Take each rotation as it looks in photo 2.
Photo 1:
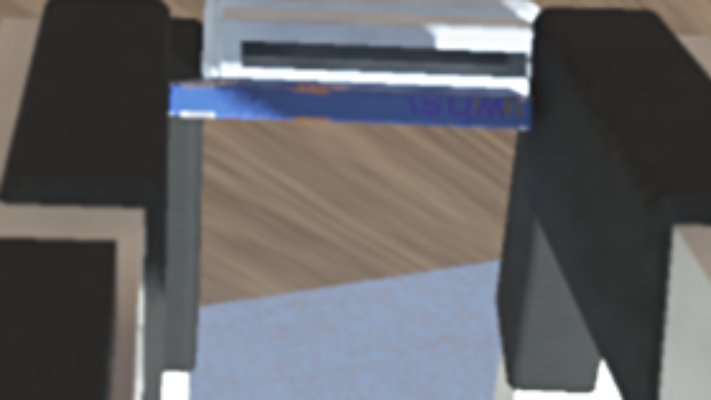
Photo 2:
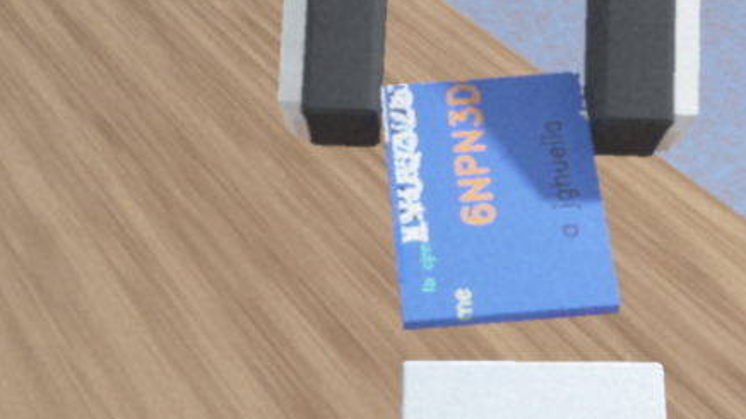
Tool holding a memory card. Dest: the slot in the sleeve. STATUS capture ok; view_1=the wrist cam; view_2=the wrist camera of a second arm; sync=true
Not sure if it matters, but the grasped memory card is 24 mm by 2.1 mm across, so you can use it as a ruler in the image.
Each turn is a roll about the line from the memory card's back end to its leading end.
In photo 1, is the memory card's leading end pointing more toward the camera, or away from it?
Away

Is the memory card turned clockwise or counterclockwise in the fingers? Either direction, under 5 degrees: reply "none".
none
